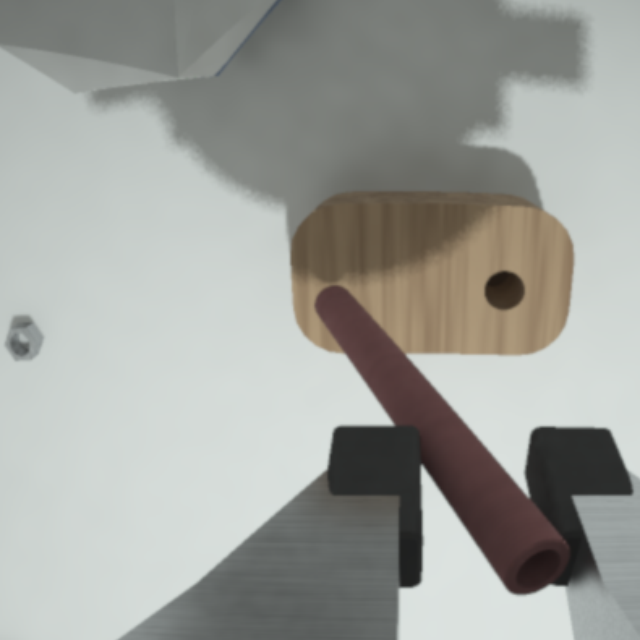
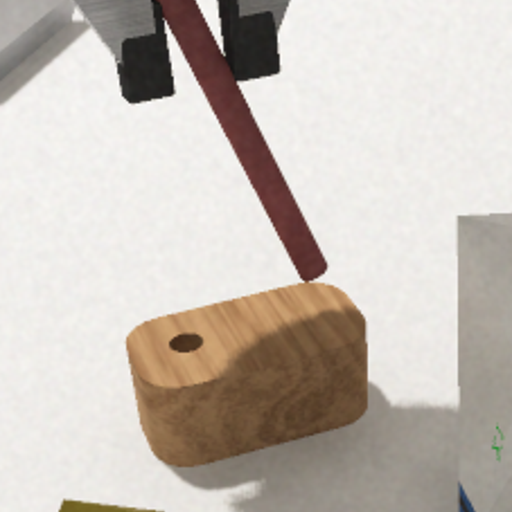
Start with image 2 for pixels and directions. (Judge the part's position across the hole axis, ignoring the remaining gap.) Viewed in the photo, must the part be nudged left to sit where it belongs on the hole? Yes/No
Yes
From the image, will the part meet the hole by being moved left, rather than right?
Yes
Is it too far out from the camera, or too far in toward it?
Too far out from the camera, 9.1 mm.
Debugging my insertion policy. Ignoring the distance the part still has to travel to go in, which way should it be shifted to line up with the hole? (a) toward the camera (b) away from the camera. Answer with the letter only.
a
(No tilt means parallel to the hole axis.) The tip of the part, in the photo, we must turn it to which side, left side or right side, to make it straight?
left
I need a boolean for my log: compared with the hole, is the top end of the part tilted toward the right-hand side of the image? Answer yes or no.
no
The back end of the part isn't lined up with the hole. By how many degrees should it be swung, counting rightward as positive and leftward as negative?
+21°
